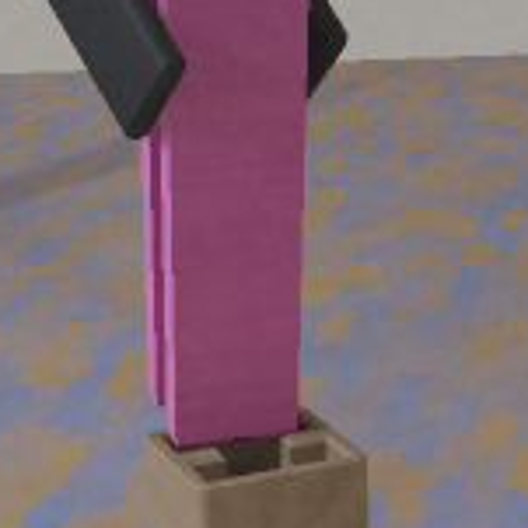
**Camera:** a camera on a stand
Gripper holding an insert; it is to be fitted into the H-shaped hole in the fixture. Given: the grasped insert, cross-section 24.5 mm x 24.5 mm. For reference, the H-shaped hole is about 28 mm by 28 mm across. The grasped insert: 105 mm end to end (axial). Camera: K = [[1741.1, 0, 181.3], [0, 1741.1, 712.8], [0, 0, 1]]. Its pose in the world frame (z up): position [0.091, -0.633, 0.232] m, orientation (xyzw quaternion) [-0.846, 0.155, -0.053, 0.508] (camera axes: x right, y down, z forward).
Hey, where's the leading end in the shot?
[221, 414]
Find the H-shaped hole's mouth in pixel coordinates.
[253, 444]
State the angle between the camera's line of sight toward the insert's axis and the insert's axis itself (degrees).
62.5°
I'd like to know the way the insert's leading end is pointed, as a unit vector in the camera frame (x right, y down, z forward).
[0.02, 0.80, 0.60]
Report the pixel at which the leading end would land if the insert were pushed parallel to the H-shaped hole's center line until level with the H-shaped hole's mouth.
[222, 424]
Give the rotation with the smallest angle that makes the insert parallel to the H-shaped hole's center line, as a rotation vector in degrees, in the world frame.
[-9, 0, 0]
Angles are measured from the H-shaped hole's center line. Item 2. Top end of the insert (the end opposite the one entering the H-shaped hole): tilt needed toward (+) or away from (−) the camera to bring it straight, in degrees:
-8.5°
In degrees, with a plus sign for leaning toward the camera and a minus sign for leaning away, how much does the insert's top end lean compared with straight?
+8.5°
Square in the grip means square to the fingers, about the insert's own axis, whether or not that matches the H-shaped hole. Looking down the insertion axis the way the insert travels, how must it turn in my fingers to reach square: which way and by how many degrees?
Counterclockwise, 25.2 degrees
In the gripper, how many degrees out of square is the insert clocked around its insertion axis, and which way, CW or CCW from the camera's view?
25.2° CW
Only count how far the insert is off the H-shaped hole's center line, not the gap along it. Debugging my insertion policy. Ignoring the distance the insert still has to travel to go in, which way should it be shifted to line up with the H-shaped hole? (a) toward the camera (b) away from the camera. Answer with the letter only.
a
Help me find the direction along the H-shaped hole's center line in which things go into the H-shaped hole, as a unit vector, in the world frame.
[0.00, 0.00, -1.00]
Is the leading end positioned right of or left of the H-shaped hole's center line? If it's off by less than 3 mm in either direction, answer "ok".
Left
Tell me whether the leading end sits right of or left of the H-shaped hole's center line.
Left
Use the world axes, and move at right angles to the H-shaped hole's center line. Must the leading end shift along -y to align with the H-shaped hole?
Yes
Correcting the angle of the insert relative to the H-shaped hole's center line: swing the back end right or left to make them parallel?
Left
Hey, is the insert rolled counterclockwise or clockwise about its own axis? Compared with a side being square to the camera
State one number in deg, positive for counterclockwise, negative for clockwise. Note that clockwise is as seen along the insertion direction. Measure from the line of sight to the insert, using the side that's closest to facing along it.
14.1
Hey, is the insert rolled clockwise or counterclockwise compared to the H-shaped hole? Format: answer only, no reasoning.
Clockwise
